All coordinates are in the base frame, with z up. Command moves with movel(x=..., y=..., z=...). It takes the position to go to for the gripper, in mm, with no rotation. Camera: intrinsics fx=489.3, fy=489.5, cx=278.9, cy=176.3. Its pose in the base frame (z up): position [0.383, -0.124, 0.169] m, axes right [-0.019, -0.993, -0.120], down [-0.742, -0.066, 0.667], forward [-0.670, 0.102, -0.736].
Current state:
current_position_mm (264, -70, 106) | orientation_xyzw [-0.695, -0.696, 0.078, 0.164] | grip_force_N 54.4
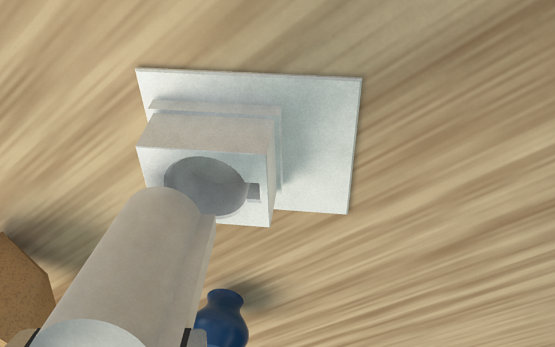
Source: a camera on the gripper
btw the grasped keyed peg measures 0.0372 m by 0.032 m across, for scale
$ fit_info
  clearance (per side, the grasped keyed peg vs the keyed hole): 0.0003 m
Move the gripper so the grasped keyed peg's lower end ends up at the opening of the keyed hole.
movel(x=271, y=-86, z=93)

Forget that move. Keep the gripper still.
movel(x=264, y=-70, z=106)
